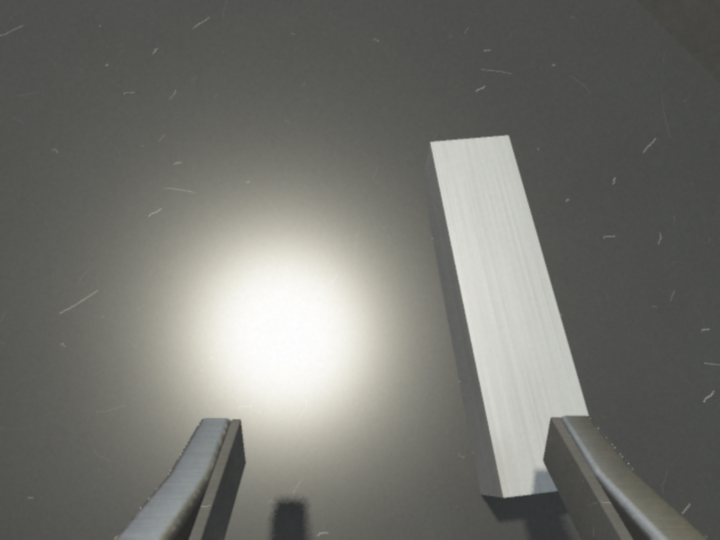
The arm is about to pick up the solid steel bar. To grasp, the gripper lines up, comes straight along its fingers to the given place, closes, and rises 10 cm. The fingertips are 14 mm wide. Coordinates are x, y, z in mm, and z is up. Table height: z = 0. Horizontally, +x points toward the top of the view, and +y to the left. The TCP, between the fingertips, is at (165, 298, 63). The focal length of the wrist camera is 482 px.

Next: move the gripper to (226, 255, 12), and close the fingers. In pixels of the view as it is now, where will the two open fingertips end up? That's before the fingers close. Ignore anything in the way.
(392, 291) and (583, 290)

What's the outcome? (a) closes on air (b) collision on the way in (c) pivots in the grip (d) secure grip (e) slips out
d
